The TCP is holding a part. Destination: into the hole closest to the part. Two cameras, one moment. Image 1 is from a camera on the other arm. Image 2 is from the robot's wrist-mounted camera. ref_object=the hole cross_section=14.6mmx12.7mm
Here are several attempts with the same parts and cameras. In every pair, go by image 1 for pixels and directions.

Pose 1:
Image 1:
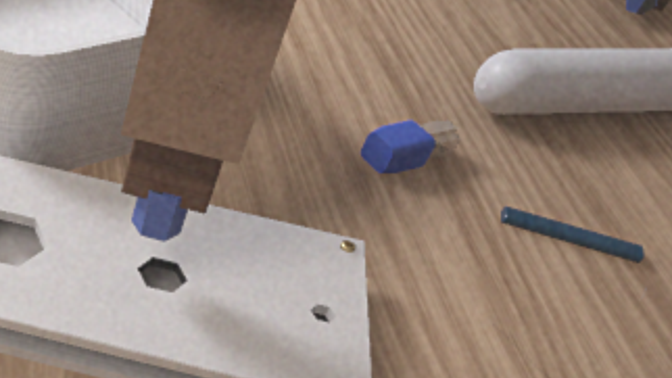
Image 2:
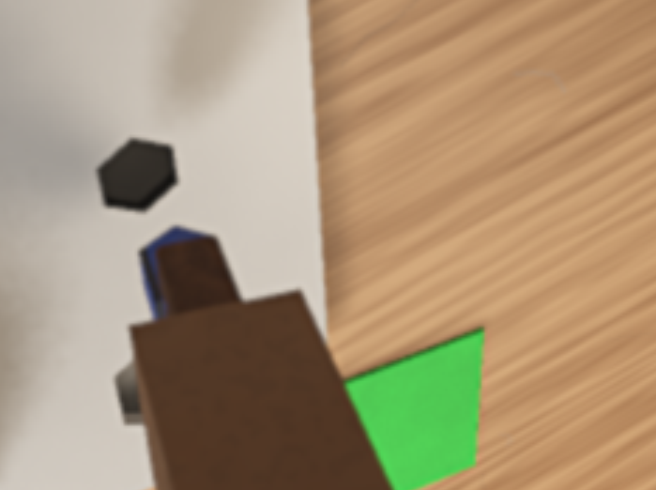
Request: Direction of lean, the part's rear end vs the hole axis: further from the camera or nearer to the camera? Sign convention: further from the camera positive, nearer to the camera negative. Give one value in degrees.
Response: 9.0
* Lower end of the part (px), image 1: [155, 228]
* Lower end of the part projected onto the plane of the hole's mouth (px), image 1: [143, 269]

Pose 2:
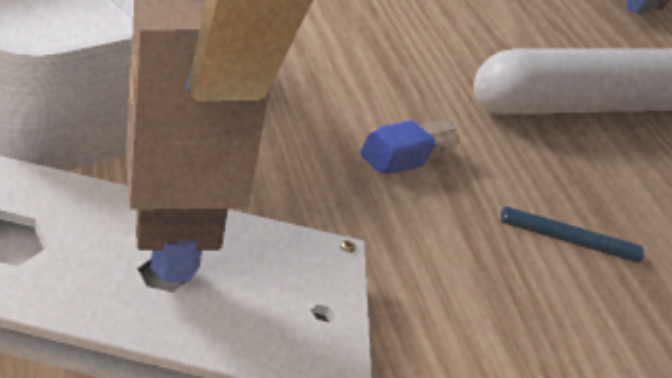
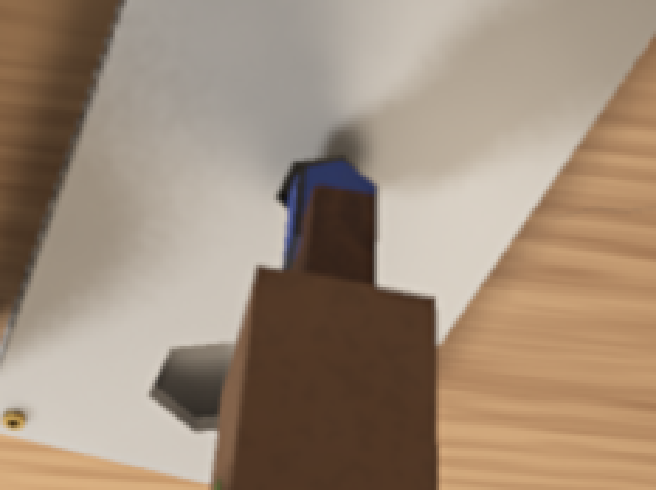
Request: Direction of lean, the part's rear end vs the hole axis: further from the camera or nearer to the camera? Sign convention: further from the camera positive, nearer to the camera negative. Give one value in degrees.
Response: 0.7
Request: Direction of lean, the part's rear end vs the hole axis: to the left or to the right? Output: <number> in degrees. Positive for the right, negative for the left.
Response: -9.3
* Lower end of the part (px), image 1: [175, 268]
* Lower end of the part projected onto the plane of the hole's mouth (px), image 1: [172, 277]
